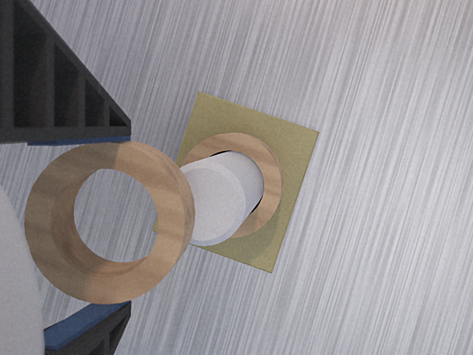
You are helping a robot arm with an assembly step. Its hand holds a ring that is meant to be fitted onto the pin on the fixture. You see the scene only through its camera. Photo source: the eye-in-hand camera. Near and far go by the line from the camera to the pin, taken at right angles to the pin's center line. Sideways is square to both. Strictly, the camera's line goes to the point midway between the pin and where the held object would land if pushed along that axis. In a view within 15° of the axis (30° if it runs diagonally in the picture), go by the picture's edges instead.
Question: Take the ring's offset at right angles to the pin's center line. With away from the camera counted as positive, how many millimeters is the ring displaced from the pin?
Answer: 17.3 mm

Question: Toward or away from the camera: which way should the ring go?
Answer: Toward the camera

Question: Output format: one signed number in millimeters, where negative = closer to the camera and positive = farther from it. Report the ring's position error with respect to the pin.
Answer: 17.3

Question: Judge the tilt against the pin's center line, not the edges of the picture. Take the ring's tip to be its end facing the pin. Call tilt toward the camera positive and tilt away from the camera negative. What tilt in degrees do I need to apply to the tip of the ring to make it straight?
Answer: +2°

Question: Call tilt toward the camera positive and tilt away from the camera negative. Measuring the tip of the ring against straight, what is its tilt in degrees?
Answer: -2°

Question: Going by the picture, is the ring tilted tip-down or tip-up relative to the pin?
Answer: tip-up
